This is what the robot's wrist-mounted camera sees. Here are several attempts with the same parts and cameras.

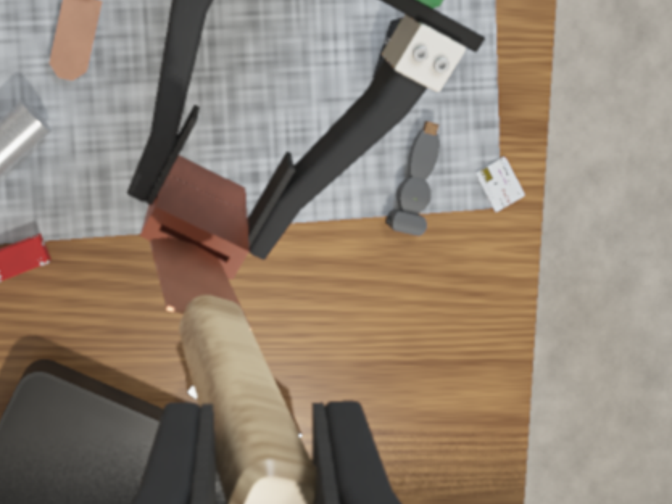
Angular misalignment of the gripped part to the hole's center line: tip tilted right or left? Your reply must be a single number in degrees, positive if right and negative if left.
-11
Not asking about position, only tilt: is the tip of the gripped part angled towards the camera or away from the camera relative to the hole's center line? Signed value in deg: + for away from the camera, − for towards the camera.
4
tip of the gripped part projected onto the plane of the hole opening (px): [181, 240]

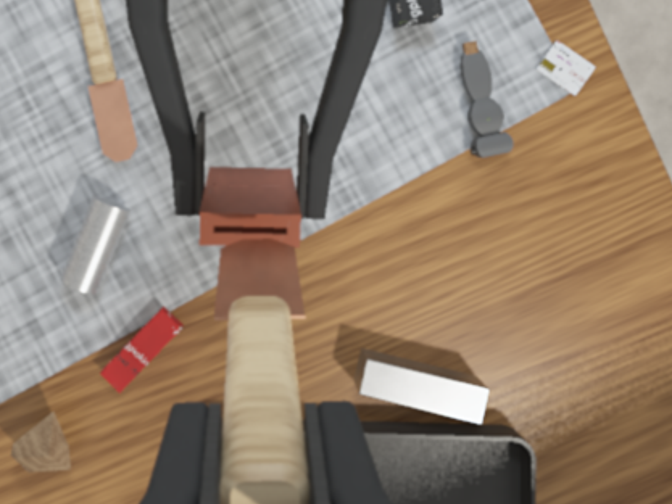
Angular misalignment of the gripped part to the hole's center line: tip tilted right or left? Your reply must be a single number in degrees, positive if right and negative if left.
0
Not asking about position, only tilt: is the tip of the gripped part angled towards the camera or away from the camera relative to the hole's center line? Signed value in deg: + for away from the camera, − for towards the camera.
-2
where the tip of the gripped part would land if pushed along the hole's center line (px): [257, 230]

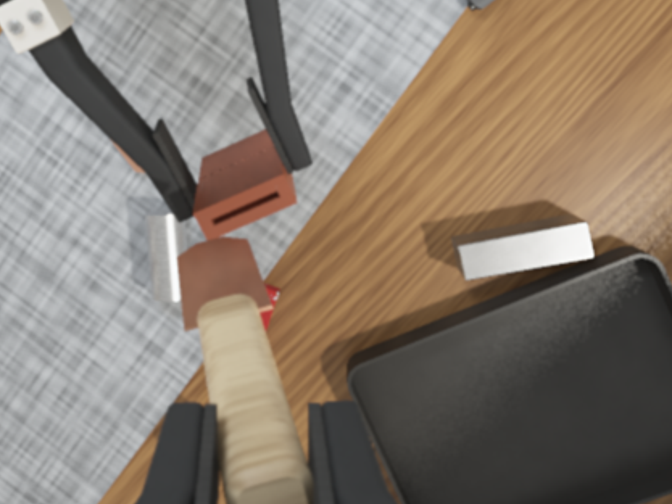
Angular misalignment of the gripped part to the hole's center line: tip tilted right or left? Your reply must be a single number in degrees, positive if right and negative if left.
-7
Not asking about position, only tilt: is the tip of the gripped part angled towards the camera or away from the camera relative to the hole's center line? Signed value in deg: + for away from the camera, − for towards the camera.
3
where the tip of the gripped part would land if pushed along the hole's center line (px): [211, 222]

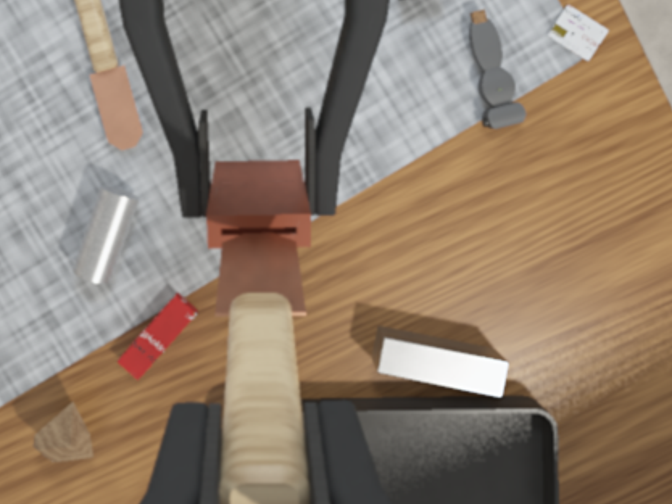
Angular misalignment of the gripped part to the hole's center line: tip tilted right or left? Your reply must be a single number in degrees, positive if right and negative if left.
0
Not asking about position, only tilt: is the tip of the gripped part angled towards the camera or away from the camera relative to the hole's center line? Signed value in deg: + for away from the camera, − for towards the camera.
0
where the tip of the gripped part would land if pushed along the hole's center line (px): [258, 231]

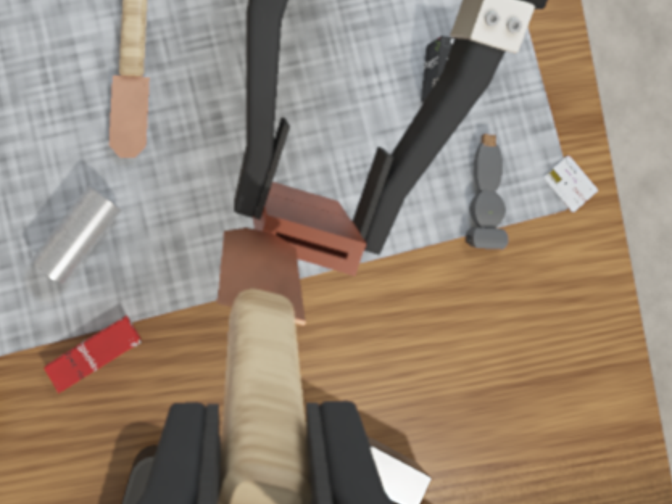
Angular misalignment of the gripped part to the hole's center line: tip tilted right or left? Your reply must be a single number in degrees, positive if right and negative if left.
4
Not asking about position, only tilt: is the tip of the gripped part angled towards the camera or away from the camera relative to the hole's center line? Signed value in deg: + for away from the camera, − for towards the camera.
-7
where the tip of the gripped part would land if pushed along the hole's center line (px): [259, 230]

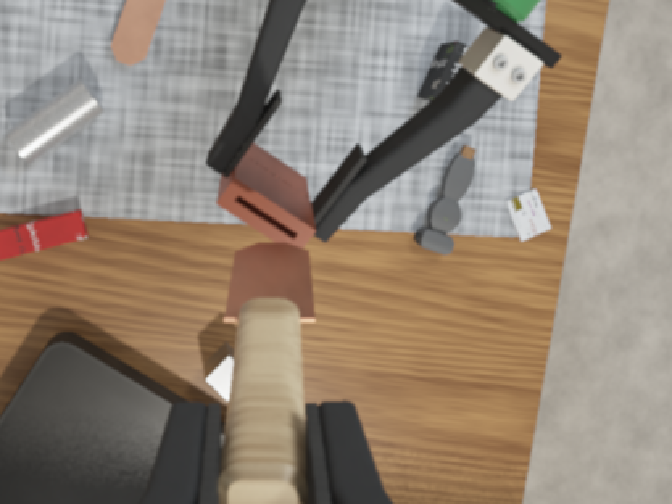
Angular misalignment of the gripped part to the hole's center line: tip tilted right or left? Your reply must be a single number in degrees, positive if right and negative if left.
2
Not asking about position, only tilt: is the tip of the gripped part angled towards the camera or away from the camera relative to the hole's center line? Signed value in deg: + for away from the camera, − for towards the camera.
1
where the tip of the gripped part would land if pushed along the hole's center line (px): [271, 225]

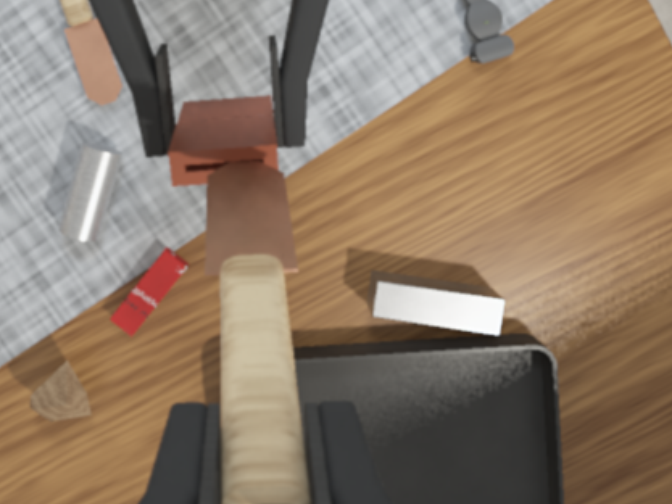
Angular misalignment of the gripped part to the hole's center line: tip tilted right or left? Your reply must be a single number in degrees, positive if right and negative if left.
-2
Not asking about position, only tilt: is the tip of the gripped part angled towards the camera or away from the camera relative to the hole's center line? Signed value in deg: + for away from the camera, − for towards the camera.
-11
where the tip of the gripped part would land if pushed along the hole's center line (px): [244, 161]

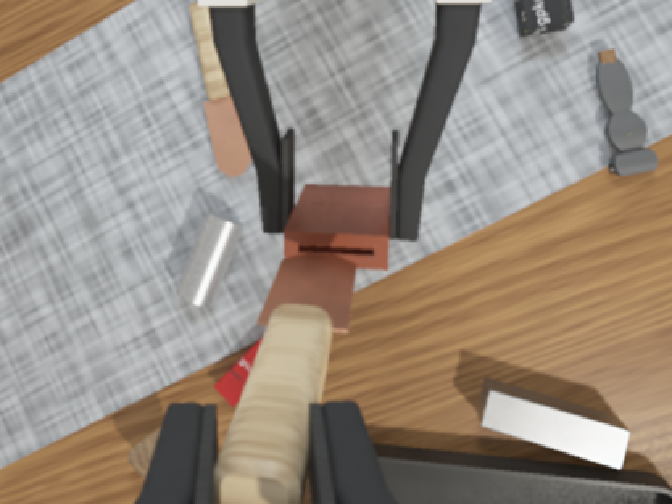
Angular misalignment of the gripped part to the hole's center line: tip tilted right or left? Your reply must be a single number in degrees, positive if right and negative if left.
0
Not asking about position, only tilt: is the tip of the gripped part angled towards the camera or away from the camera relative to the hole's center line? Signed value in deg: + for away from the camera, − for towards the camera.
0
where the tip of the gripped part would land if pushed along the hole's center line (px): [322, 250]
